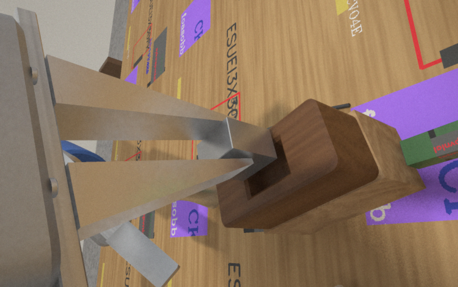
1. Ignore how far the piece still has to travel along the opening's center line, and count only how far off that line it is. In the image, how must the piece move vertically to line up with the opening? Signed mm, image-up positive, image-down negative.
-5.4 mm
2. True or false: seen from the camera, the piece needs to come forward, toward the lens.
True
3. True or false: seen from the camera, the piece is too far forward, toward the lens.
False
